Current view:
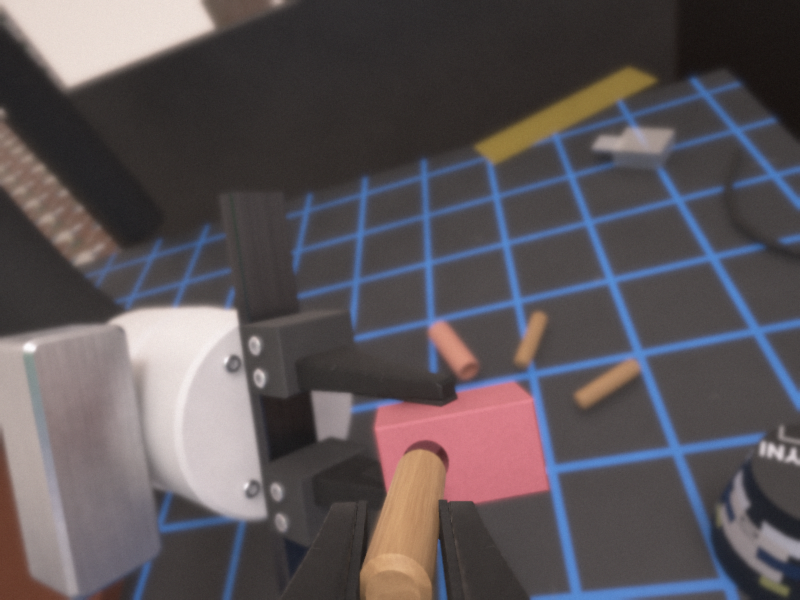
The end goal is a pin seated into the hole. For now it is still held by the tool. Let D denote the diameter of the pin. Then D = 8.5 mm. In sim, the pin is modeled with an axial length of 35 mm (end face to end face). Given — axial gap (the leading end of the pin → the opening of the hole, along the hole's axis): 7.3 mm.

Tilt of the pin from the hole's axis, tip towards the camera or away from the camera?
towards

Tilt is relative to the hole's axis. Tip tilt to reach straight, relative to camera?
2° away from the camera.

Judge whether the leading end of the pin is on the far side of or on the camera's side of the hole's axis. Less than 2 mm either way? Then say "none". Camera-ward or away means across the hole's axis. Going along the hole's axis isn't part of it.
none

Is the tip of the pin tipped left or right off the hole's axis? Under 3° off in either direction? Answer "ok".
right

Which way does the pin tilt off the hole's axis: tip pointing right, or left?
right
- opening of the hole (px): [425, 463]
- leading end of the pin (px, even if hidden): [421, 471]
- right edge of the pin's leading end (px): [439, 469]
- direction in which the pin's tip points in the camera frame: [0.13, -0.09, 0.99]
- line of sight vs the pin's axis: 23°
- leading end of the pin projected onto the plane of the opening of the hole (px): [420, 457]
